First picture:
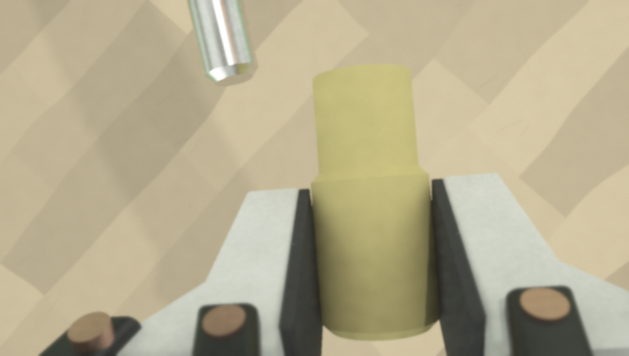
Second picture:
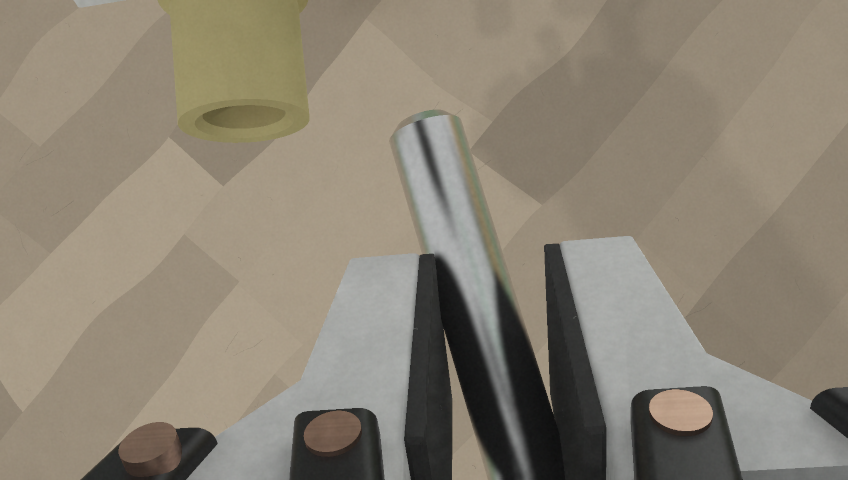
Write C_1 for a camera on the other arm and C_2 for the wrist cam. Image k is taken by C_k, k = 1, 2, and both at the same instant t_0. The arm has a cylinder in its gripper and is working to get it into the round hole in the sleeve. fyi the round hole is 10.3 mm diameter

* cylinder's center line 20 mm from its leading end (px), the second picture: (466,268)
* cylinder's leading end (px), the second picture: (422,121)
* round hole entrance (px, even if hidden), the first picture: (361,76)
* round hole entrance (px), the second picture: (245,122)

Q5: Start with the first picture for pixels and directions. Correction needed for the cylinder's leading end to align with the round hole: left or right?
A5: right

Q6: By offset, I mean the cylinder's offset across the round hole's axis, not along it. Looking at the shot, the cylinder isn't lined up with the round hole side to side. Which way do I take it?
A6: Right
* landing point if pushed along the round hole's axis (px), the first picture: (234,92)

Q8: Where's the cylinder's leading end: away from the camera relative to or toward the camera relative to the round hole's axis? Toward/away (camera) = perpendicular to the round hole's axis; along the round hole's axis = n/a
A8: away

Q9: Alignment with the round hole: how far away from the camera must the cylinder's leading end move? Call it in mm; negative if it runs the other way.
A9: -5.9
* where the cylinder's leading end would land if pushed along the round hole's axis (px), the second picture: (420,105)

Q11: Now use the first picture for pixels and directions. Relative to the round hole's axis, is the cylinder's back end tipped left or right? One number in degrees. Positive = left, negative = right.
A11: +9

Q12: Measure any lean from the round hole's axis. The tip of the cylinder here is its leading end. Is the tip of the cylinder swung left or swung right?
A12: It's swung right.
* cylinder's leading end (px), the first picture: (233,80)
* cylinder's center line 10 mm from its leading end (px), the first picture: (220,25)

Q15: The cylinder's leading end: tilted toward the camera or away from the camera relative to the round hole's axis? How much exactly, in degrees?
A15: 1 degree toward
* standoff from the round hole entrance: 2.2 mm
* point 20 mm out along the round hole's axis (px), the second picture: (258,277)
